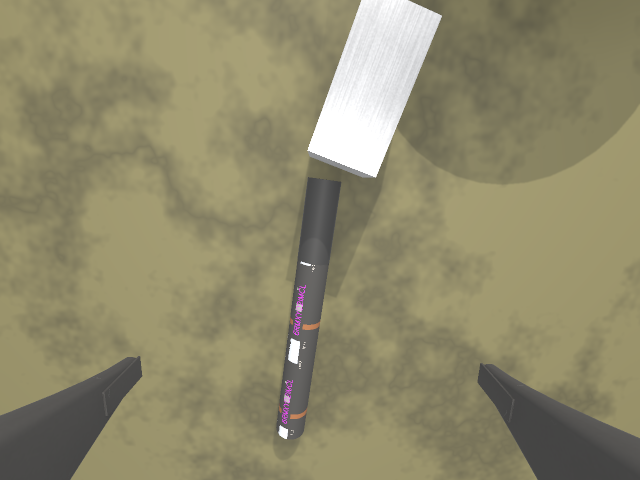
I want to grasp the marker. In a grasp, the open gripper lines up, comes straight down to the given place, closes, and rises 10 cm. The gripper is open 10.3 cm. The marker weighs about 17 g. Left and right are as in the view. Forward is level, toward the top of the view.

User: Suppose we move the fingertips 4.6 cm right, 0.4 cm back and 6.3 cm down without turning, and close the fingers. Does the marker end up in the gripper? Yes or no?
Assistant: No

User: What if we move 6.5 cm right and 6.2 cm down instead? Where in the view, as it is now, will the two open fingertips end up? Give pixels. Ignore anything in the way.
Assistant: (340, 289) and (539, 294)

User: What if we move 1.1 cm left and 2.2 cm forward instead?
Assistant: (93, 298) and (449, 306)

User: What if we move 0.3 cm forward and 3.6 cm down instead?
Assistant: (189, 307) and (434, 312)

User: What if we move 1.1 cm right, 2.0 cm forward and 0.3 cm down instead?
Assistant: (175, 300) and (516, 308)
